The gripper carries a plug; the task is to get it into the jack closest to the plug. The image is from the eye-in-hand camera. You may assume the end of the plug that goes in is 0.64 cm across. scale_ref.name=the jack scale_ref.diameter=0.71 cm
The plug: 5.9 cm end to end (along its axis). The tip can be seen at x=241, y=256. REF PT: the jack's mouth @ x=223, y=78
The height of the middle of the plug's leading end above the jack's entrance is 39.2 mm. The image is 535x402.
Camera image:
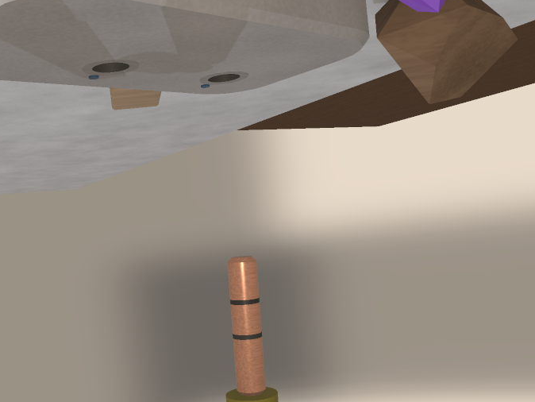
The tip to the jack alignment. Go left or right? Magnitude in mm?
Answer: 1 mm right
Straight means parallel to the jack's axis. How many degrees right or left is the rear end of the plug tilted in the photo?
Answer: 2° left.
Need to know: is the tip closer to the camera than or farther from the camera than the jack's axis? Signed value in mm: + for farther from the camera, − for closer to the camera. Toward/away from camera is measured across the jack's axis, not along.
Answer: -4
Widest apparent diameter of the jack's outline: 32 px
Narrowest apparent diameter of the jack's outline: 8 px
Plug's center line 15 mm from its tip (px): x=246, y=325
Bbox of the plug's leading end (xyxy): [231, 255, 251, 257]
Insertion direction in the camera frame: [-0.11, -0.99, -0.04]
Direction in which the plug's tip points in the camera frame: [-0.08, -1.00, -0.06]
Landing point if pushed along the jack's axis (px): x=221, y=74
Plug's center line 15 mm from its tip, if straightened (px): x=249, y=325
